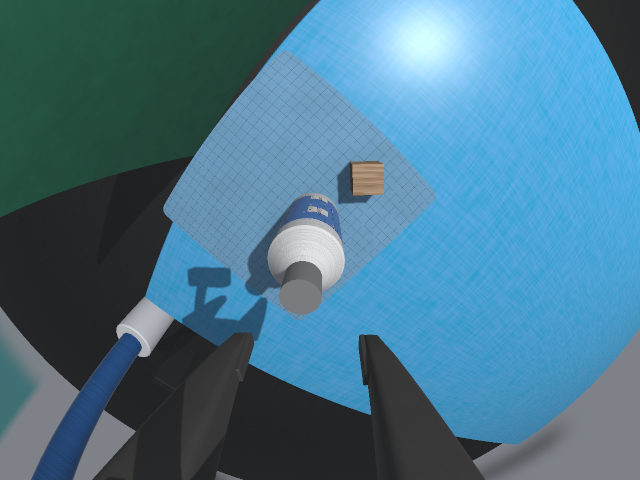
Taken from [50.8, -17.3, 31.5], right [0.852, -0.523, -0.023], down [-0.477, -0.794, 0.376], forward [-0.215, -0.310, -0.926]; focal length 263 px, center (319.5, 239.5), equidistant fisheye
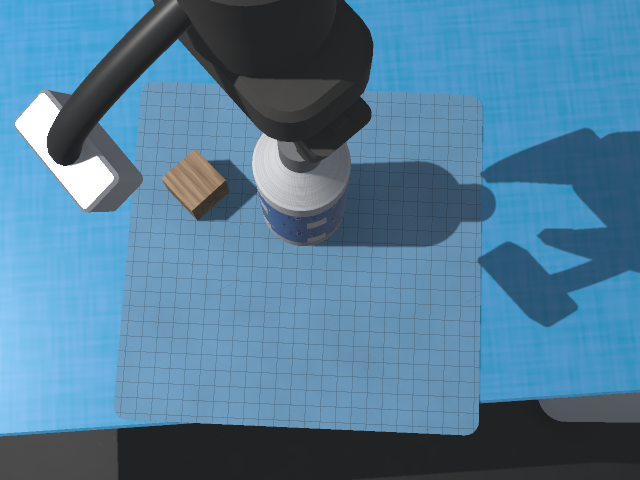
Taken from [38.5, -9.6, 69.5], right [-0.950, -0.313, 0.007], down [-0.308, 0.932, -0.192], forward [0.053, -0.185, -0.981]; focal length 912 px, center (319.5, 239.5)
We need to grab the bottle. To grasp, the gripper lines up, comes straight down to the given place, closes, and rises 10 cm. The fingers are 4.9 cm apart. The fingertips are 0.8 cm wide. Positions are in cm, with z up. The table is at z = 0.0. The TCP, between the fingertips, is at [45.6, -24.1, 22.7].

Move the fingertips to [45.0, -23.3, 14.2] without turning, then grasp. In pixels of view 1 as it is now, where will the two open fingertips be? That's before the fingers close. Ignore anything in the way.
[267, 253] and [333, 253]

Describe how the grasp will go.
It slips out as the fingers close.
